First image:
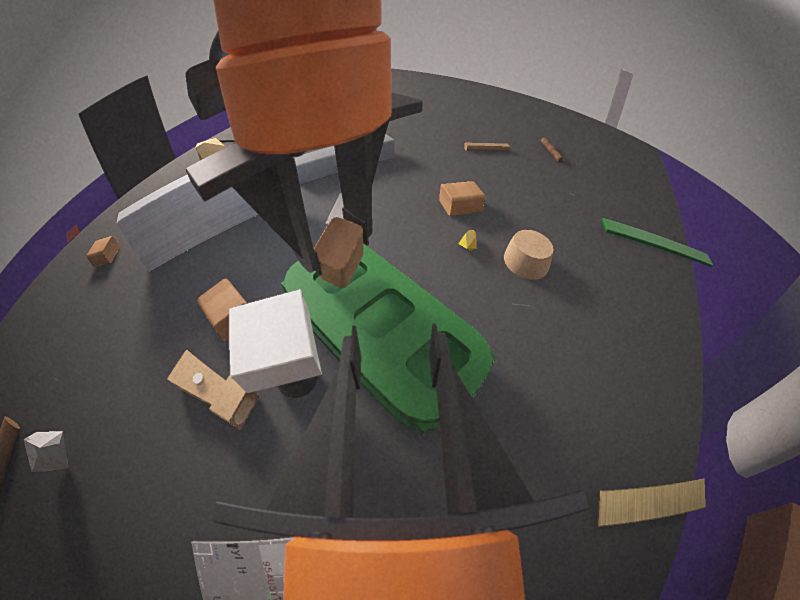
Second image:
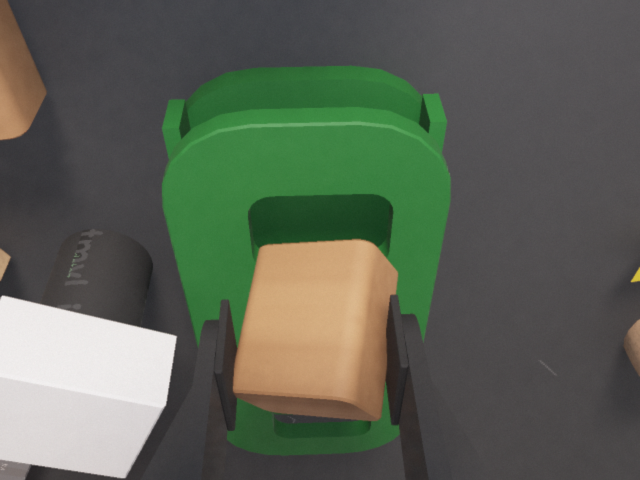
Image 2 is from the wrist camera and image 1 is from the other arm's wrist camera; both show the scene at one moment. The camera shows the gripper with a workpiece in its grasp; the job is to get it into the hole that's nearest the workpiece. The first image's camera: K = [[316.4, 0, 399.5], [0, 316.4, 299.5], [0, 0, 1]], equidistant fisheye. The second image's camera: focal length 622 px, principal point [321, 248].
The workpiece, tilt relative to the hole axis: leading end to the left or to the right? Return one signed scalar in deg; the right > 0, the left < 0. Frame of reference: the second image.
12
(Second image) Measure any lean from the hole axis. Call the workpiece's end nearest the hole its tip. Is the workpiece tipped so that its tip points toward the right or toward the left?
Its tip points toward the right.
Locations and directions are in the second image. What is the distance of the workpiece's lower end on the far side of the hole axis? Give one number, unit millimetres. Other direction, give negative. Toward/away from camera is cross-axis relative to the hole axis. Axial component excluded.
1
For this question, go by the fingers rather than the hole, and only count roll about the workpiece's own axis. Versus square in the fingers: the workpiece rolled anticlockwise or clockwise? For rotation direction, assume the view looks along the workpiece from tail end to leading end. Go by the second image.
anticlockwise
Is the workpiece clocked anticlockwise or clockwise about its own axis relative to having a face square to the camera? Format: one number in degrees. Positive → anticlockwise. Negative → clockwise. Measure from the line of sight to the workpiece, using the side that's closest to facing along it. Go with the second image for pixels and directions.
29
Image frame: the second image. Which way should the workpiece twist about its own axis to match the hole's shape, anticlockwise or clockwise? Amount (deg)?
clockwise, 24 degrees
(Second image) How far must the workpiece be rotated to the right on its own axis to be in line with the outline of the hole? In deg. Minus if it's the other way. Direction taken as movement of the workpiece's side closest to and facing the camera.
24
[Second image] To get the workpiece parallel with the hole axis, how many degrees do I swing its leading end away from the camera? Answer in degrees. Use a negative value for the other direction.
20
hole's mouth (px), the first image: [340, 272]
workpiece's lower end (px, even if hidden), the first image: [341, 264]
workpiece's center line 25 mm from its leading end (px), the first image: [337, 244]
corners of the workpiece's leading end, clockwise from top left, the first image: [338, 241], [364, 252], [345, 289], [318, 277]
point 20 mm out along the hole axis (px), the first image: [334, 246]
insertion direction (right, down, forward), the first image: [0.00, 0.61, 0.79]
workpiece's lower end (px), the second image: [328, 260]
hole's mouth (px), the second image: [320, 234]
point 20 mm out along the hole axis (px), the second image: [324, 313]
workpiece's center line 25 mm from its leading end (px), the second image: [307, 388]
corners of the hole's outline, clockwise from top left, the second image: [245, 197], [395, 193], [387, 268], [254, 271]
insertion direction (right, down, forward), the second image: [-0.03, -0.72, 0.70]
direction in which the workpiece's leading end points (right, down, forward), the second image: [0.16, -0.90, 0.40]
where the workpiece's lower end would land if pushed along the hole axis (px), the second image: [327, 238]
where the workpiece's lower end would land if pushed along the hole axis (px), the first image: [343, 272]
